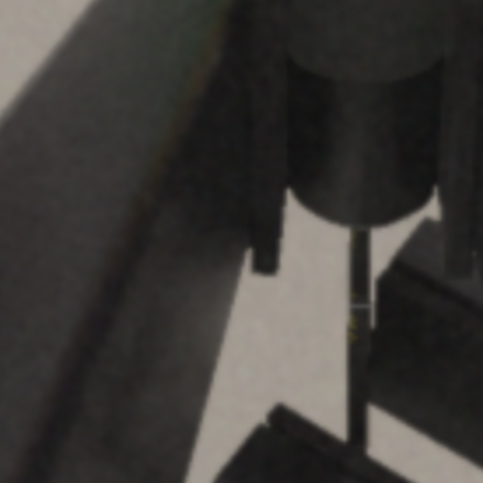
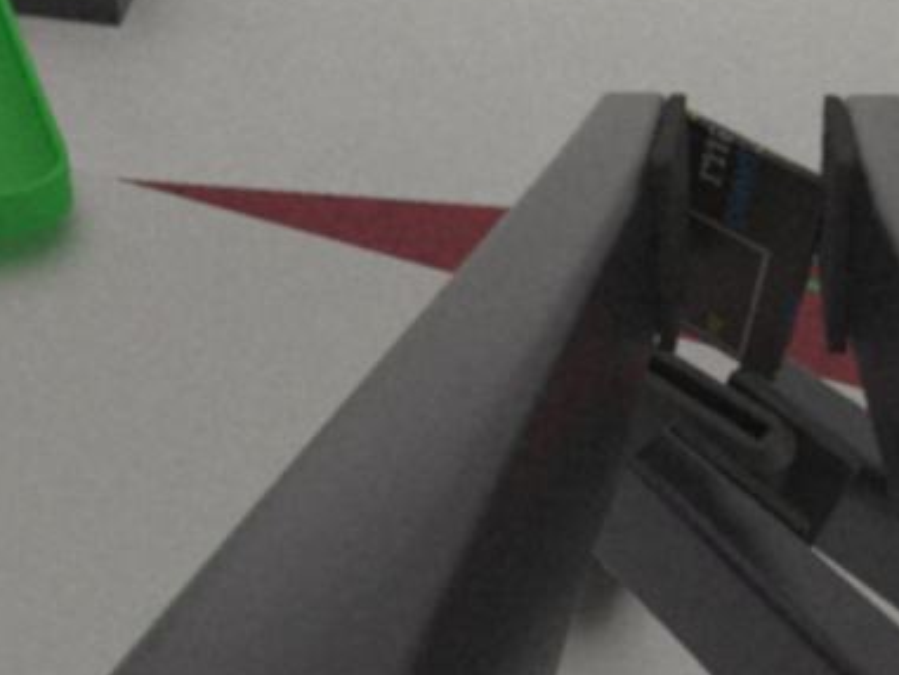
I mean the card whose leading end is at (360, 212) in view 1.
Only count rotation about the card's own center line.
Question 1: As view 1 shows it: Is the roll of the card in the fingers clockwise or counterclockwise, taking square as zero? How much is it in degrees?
32.8 degrees counterclockwise

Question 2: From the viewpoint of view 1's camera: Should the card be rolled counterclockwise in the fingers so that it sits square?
no
